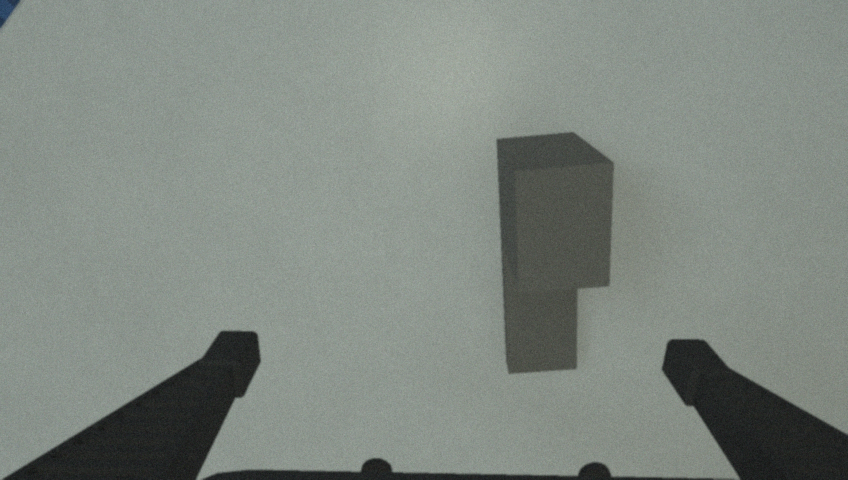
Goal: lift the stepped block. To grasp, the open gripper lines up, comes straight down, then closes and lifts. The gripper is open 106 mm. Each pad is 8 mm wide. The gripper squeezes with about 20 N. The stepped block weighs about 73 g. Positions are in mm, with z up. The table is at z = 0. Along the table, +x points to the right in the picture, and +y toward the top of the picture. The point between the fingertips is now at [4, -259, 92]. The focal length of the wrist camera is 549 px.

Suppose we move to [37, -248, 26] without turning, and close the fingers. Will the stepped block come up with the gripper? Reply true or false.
true

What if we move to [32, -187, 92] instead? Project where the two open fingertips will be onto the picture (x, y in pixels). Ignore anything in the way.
[349, 58] and [845, 67]

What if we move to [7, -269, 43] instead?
[310, 295] and [612, 301]

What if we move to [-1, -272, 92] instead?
[244, 388] and [634, 395]

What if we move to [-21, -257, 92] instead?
[164, 340] and [569, 347]

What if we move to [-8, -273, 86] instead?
[226, 379] and [602, 386]

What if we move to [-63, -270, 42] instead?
[113, 296] and [411, 302]

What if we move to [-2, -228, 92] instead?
[220, 239] and [657, 247]
